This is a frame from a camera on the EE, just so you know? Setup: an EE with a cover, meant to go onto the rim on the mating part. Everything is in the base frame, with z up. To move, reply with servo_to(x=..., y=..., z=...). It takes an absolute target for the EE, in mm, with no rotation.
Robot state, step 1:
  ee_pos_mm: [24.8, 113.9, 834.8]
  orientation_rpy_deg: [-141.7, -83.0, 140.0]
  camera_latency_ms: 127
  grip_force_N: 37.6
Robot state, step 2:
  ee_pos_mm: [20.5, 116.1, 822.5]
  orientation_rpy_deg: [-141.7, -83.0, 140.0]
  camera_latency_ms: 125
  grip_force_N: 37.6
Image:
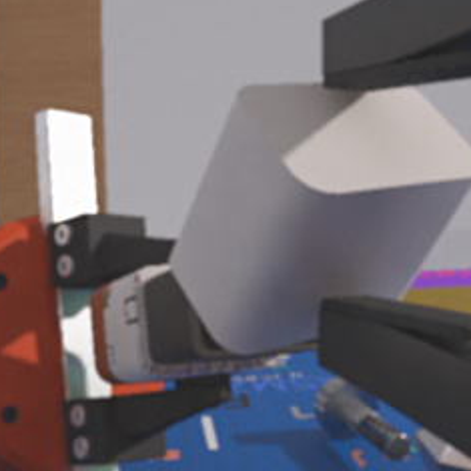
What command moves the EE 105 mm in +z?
servo_to(x=20.5, y=116.1, z=927.5)

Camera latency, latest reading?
125 ms

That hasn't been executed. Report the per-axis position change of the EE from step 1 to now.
[-4.3, 2.2, -12.3]
